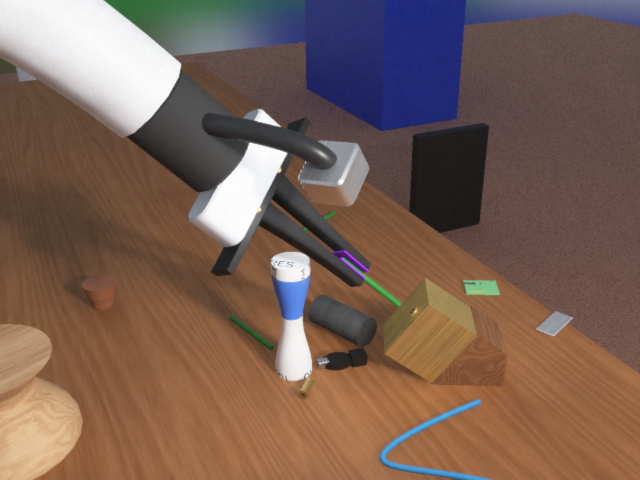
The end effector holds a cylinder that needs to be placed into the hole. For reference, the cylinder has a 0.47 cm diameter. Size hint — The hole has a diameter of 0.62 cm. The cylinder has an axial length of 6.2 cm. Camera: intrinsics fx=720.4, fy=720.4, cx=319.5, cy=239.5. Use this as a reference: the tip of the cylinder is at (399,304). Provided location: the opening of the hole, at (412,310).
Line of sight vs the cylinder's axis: 61 degrees
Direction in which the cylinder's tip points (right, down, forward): [0.74, 0.58, 0.35]
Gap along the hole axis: 11.2 mm
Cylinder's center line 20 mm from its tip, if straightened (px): (378,291)
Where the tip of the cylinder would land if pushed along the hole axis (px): (410,312)
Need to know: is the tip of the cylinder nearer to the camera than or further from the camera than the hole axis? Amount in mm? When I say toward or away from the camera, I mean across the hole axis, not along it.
Further, 2.0 mm
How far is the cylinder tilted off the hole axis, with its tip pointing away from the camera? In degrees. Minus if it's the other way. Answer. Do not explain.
8
